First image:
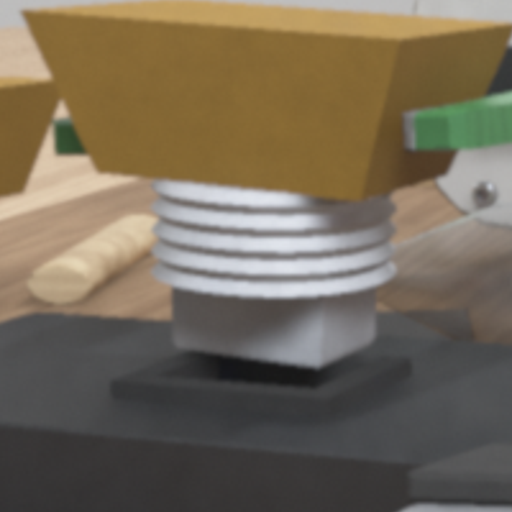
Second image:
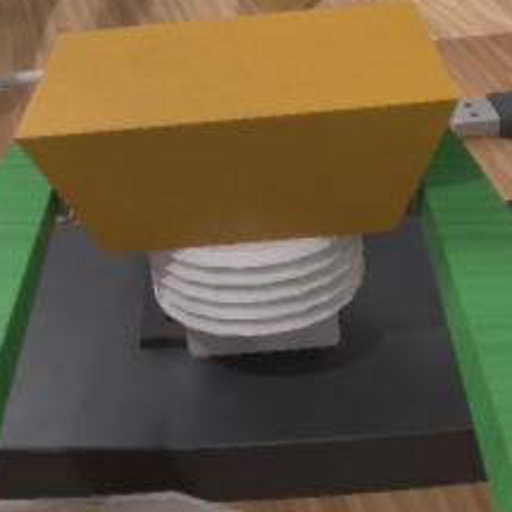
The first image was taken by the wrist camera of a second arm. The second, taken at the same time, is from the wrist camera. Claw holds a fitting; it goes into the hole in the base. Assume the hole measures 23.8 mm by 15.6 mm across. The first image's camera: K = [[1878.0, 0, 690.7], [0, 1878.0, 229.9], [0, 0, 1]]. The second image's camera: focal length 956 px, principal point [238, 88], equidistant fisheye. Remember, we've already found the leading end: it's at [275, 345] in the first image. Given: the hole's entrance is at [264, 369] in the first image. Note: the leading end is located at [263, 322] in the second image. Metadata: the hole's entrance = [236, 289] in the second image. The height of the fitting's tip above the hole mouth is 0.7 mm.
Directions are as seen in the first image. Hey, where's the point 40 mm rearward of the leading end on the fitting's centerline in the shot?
[276, 61]

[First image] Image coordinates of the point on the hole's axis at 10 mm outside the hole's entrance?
[261, 296]

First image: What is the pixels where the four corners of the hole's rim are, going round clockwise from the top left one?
[154, 375], [218, 351], [371, 362], [315, 388]

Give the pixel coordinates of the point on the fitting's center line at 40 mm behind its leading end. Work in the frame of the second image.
[239, 100]

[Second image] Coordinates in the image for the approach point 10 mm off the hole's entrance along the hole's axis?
[233, 241]

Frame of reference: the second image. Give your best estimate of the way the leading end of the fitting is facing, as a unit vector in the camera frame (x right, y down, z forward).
[0.10, 0.90, 0.42]

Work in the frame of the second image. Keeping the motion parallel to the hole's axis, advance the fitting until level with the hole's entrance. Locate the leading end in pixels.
[264, 326]

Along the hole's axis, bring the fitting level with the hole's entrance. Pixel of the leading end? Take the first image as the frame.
[275, 351]

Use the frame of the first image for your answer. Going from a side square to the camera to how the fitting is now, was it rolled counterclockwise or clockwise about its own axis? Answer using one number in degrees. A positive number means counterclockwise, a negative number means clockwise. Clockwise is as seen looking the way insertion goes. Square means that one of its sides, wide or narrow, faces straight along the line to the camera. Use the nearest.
-31

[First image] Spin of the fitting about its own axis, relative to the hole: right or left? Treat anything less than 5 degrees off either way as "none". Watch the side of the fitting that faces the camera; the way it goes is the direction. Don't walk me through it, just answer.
none

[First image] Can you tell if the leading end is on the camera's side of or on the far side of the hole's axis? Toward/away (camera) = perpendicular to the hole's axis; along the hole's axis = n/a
Far side

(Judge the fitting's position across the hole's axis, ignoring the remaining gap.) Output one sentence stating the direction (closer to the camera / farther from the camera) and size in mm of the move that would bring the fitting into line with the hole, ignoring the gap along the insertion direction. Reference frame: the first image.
Move it 10.9 mm closer to the camera.

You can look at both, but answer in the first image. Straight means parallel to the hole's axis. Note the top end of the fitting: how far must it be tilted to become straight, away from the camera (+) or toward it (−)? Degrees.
2°

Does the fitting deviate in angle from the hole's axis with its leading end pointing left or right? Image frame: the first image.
Left
